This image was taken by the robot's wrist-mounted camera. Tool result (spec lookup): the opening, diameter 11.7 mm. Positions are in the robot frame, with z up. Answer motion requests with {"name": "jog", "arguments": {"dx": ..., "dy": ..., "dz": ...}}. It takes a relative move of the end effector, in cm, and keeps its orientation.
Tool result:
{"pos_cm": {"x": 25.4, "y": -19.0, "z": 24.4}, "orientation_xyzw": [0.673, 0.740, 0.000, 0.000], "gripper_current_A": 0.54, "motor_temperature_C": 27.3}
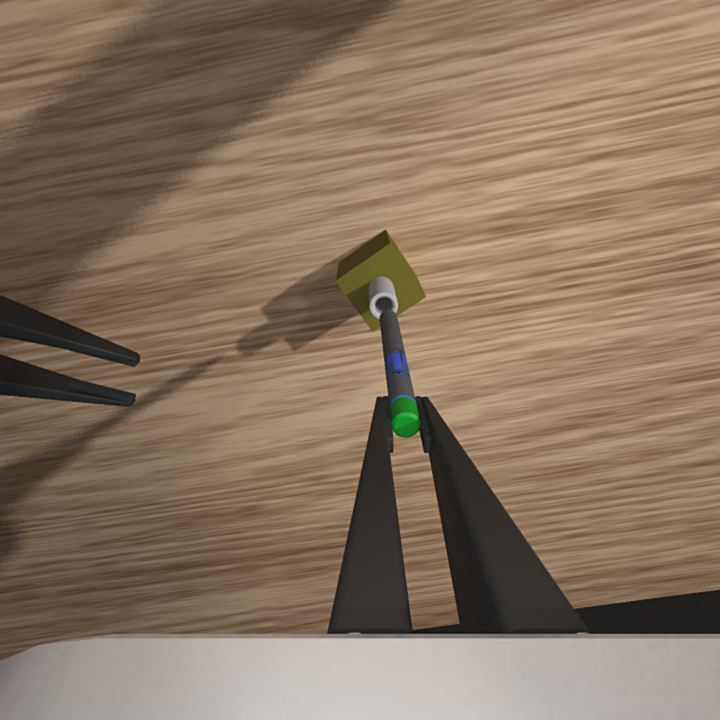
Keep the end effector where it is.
{"name": "jog", "arguments": {"dx": 0.0, "dy": 0.0, "dz": 0.0}}

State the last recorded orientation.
[0.673, 0.740, 0.000, 0.000]
